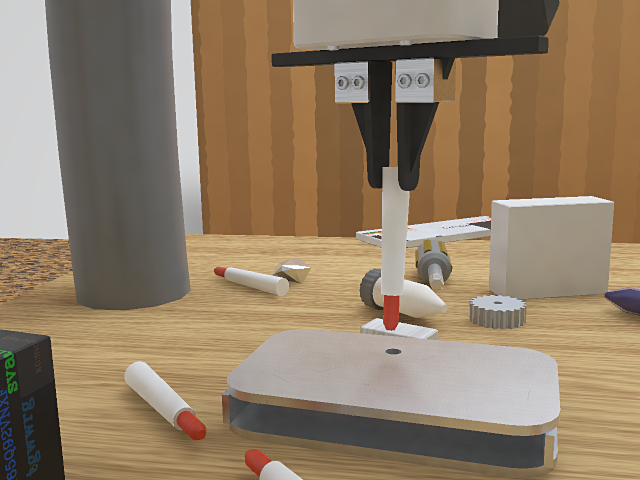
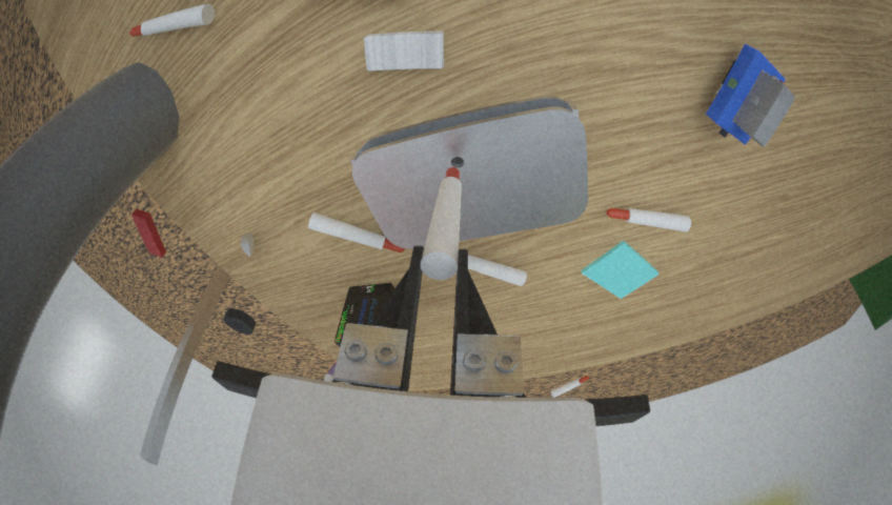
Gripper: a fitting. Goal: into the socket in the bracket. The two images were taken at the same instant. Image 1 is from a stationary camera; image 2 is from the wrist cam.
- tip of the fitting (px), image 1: (390, 329)
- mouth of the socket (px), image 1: (393, 351)
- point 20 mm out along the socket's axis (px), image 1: (393, 308)
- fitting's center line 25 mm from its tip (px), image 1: (392, 273)
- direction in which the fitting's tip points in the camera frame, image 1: [-0.03, 1.00, 0.09]
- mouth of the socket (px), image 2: (457, 162)
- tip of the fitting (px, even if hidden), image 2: (453, 170)
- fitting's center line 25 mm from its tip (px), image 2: (449, 195)
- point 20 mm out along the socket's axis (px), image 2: (456, 184)
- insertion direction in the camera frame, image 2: [0.06, -0.73, 0.68]
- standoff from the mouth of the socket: 0.96 cm
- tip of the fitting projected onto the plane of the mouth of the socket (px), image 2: (454, 161)
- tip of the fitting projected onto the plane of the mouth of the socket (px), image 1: (390, 350)
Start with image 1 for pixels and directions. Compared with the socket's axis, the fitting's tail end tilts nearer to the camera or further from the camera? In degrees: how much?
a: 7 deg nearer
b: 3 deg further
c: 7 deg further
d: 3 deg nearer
c
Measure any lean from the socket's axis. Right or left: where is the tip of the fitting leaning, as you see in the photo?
left
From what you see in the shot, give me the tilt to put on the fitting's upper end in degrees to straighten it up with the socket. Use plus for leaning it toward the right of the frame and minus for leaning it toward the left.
-2°
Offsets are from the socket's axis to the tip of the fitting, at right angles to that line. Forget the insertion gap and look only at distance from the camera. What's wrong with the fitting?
Too far from the camera.
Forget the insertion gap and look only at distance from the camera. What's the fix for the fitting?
Move it toward the camera.
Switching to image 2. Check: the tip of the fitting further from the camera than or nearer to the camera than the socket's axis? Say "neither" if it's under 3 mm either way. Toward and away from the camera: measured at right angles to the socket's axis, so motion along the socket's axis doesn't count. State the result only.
neither
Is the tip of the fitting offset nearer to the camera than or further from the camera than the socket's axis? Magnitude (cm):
nearer, 0.07 cm
